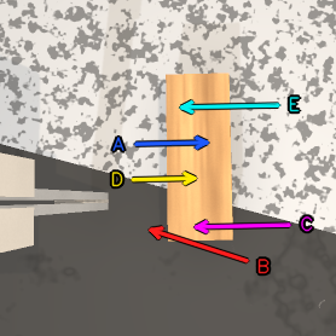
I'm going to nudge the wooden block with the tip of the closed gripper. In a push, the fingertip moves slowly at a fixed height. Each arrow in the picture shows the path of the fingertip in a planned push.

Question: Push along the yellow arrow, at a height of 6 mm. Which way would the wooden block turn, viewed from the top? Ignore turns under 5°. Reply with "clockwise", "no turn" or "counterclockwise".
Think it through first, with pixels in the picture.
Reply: The push goes from (133, 179) to (194, 178).
In the picture, it goes mostly right.
The center of mass is at (201, 159).
The push's line passes below the center of mass.
Pushing right, below the center of mass, turns it counterclockwise.
Answer: counterclockwise
